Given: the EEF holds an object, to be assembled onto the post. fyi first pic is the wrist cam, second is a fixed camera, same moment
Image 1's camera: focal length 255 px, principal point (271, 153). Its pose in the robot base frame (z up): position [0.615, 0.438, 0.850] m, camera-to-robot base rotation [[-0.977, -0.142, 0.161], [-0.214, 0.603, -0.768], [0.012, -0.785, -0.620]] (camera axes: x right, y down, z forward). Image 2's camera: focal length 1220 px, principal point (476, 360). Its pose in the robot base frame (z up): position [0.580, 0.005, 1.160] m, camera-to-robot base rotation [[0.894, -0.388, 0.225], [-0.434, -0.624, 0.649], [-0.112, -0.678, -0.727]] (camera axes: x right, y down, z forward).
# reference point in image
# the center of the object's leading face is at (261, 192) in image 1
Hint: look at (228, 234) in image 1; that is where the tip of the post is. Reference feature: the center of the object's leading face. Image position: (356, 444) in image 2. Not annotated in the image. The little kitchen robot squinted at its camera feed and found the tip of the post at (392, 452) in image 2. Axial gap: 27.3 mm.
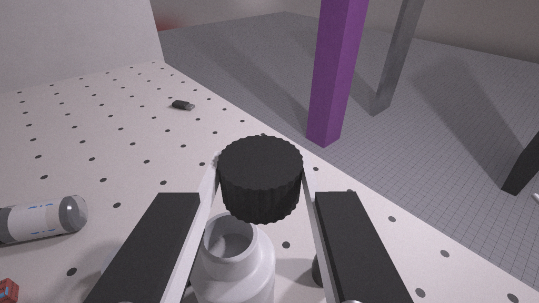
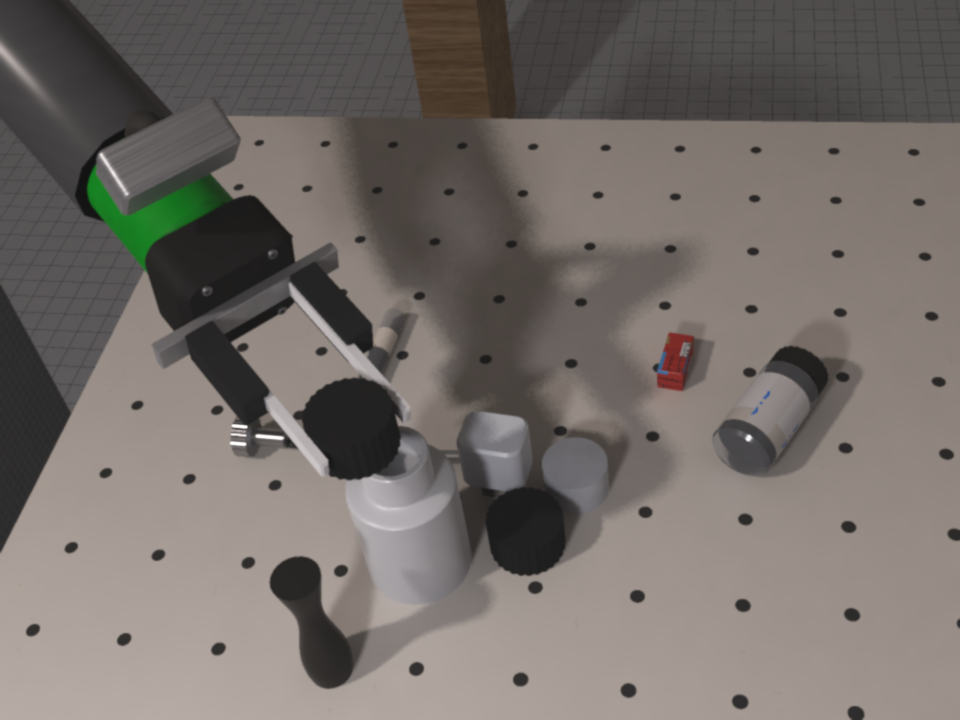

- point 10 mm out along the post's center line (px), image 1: (226, 223)
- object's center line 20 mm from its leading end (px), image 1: (260, 163)
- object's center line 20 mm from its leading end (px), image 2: (348, 415)
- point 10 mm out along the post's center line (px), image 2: (388, 439)
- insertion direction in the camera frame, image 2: [0.11, 0.68, 0.73]
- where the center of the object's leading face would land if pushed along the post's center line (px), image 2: (367, 482)
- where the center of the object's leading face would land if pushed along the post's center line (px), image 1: (261, 225)
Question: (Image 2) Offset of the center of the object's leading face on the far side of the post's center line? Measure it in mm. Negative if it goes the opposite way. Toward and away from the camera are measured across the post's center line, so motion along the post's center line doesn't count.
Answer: -13.1
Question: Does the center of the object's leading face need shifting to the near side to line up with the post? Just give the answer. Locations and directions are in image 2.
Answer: no
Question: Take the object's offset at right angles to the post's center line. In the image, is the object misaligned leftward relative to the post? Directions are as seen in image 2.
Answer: Yes
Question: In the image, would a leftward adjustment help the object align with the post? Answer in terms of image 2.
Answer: No
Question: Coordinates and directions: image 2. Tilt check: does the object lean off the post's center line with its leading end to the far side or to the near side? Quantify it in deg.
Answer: 0°
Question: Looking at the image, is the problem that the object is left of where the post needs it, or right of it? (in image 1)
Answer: It's right of it.
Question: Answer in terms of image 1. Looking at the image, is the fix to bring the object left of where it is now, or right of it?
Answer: The fix is to bring it left.
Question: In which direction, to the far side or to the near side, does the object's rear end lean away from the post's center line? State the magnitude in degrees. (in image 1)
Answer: 0°
